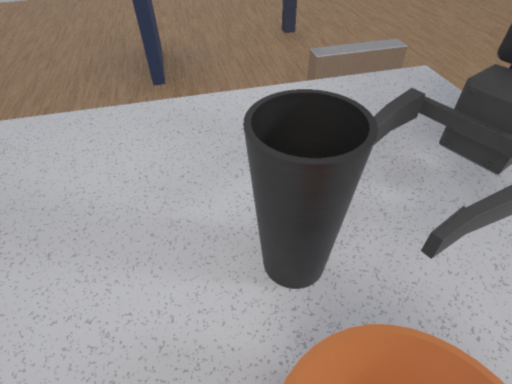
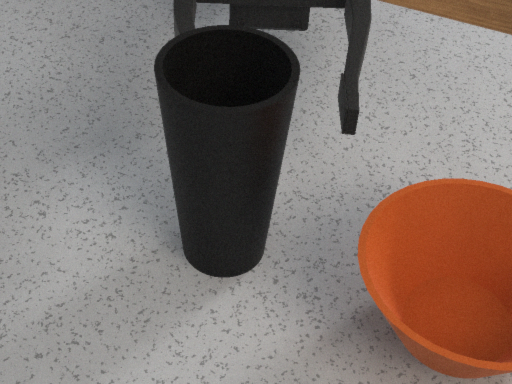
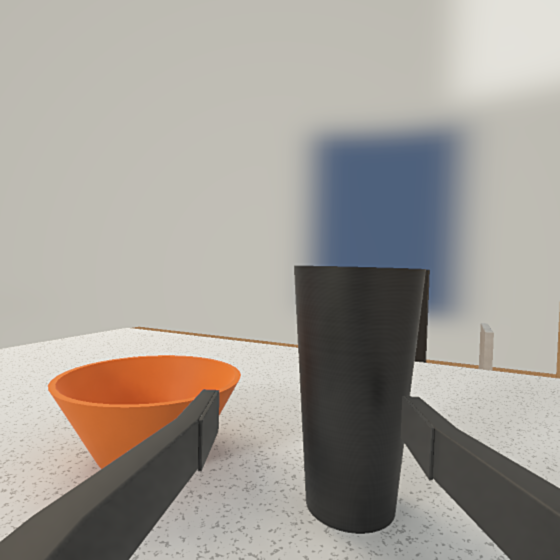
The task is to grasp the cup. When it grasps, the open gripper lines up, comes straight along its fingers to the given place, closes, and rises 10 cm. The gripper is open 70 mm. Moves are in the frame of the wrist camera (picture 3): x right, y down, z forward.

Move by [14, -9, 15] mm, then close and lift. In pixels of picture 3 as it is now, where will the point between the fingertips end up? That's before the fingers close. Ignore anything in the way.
[339, 379]

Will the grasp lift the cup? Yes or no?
No

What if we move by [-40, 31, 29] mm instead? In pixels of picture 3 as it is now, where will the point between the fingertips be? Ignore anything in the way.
[218, 459]

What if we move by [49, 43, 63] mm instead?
[389, 452]

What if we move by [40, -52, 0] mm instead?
[415, 277]
